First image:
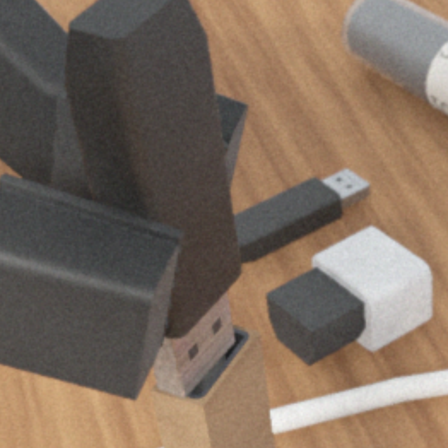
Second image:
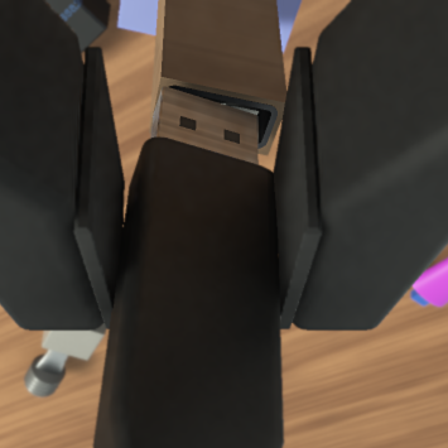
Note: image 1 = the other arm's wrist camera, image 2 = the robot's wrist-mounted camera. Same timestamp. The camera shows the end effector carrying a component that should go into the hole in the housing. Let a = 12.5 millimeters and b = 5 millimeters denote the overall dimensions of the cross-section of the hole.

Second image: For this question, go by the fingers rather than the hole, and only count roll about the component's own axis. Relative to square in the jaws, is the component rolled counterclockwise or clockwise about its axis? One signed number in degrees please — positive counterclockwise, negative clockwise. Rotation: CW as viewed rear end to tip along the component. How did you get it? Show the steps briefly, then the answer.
Across its tip, its midline runs from (157, 100) to (251, 128)
Square in the fingers, that would run from (155, 113) to (255, 115)
So it's rolled about 18° clockwise
Answer: -18
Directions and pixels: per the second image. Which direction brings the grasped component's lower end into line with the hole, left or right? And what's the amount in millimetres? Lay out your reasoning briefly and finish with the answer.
Tip at (205, 114), hole at (217, 118)
Gap along the axis ≈ 0.4 mm
Pushed straight in, it lands at (205, 112)
Its miss has a component of 11.6 px left
Scale that way ≈ 8.24 px/mm
Offset = 11.6 / 8.24 = 1.4 mm
Answer: 1.4 mm right
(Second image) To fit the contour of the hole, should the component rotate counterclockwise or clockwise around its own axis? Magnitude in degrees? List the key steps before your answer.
Across its tip, its midline runs from (157, 100) to (251, 128)
Matched to the hole, that would run from (156, 103) to (253, 125)
So it's rolled about 5° clockwise
Answer: 5° counterclockwise
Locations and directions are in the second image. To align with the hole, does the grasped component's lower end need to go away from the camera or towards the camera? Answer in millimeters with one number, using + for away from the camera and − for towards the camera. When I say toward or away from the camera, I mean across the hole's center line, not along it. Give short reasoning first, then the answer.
The second image: tip at (205, 114), hole at (217, 118)
The first image: tip at (197, 365), hole at (206, 360)
Let g be the gap along the axis, d the offset away from the second image's camera, and s the offset to the right in the second image
s ≈ -1.4 mm
In the second image it looks -0.5 mm out along the axis: 0.59 g + 0.81 d + 0.01 s = -0.5
In the first image it looks -0.4 mm out along the axis: 0.75 g - 0.25 d + 0.62 s = -0.4
Solving: g = 0.3 mm, d = -0.8 mm
Answer: 0.8
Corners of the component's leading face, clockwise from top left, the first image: (208, 331), (236, 341), (184, 400), (156, 388)
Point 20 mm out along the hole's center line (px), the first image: (184, 238)
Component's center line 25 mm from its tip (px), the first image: (167, 212)
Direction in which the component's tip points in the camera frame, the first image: [0.11, 0.69, 0.72]
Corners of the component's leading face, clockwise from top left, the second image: (162, 84), (258, 114), (245, 143), (152, 115)
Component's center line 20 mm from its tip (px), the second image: (198, 233)
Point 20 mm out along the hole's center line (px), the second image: (219, 235)
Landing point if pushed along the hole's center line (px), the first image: (197, 367)
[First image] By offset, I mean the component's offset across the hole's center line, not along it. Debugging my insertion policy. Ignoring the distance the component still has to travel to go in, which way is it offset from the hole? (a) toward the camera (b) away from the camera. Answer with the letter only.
a
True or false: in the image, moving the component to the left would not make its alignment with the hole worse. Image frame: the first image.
False
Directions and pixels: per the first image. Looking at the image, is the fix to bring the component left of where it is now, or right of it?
The fix is to bring it right.
